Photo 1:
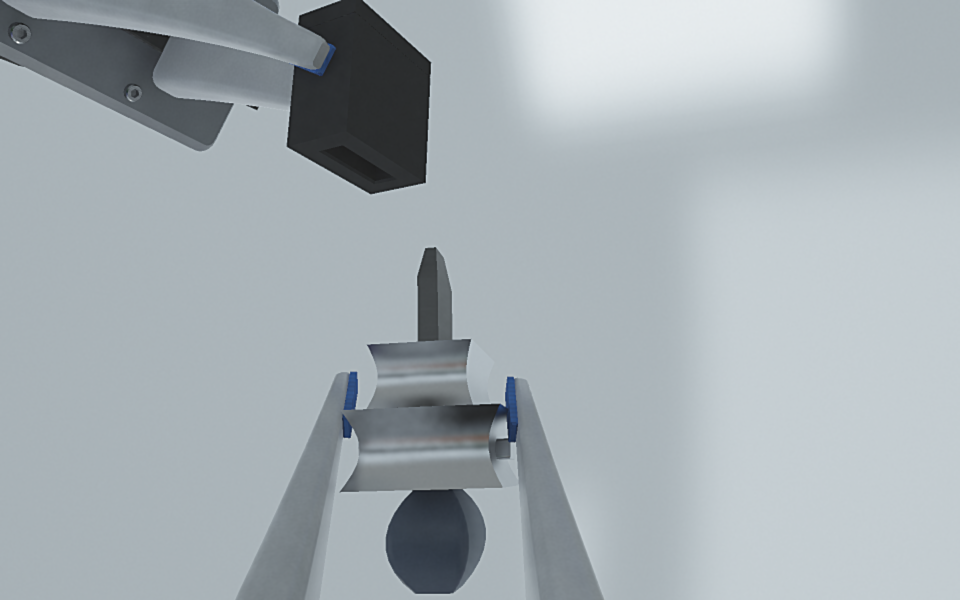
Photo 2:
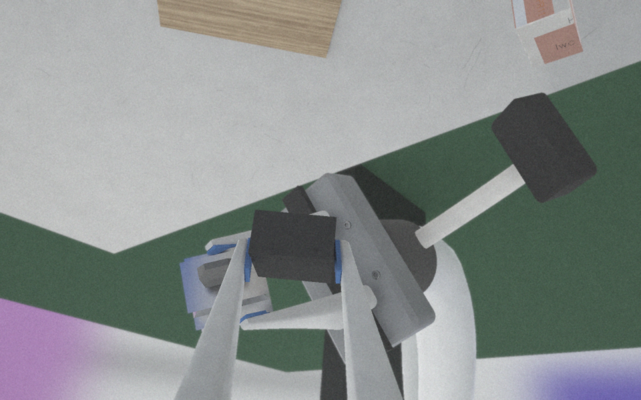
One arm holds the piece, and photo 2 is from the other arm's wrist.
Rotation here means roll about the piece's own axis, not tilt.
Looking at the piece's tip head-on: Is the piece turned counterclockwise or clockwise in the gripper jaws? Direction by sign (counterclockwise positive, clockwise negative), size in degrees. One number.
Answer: -13
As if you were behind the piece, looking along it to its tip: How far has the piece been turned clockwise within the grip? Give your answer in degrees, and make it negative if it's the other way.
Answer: -13
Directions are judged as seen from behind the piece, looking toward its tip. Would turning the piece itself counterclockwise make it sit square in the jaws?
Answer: no
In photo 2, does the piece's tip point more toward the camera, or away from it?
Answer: toward
